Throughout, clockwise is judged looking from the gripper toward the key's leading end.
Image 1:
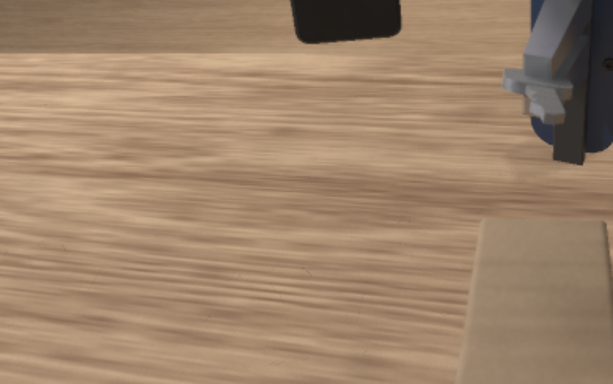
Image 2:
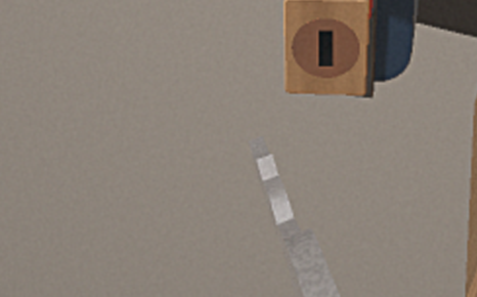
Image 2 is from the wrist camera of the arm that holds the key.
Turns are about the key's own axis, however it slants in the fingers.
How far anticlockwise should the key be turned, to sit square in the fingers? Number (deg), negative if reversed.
-11
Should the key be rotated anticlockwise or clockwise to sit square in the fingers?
Clockwise
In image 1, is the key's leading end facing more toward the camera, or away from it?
Toward
